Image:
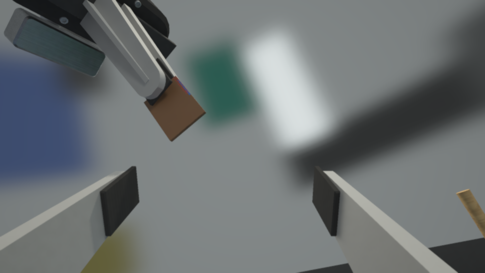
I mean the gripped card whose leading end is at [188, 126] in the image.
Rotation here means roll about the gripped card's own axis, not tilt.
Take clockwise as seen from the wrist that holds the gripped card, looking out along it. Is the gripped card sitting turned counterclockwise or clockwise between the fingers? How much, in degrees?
14° counterclockwise
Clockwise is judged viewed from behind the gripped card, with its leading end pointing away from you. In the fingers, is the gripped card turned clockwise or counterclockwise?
Counterclockwise
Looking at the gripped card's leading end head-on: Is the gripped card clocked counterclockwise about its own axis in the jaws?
No
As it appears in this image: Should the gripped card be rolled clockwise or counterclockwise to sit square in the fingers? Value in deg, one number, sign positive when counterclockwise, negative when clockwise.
+14
